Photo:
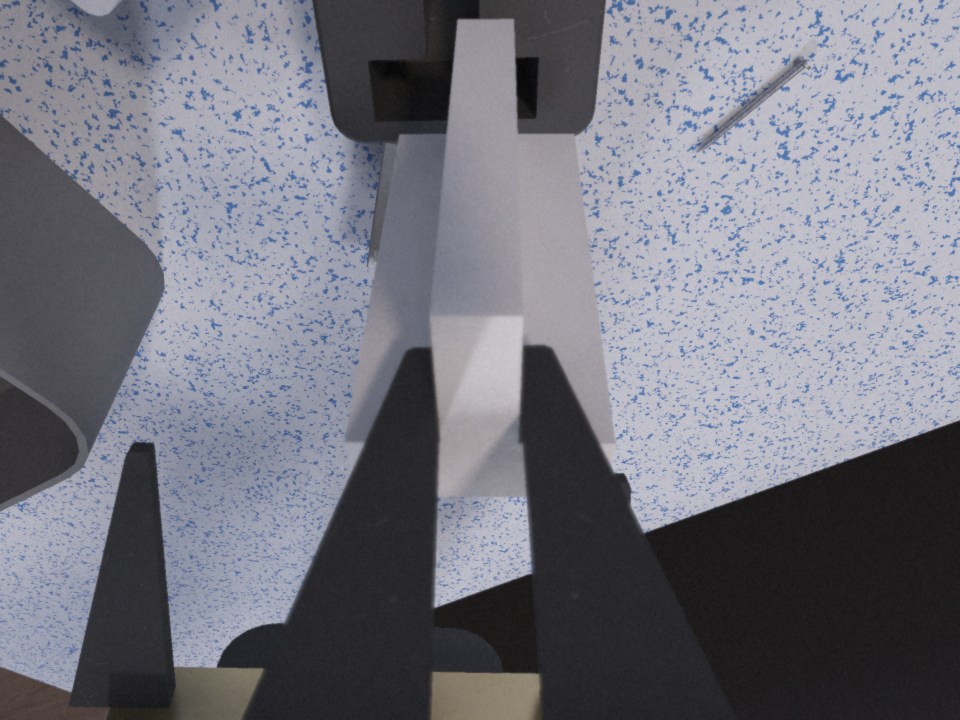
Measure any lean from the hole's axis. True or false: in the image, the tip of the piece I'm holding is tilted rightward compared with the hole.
True
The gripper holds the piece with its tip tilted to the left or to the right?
The tip is tilted to the right.
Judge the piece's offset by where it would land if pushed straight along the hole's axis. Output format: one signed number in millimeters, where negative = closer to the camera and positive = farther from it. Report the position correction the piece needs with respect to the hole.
-6.6
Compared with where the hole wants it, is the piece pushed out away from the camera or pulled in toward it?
Pushed out
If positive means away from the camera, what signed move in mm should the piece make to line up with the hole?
-6.6 mm
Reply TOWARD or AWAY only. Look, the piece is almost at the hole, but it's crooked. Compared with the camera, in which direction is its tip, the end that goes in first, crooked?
TOWARD
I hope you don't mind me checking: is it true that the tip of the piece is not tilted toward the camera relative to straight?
No
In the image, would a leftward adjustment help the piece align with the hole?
Yes
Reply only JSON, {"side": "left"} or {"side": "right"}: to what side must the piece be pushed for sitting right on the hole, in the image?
{"side": "left"}
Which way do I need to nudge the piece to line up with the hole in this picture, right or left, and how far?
Left, 6.8 mm
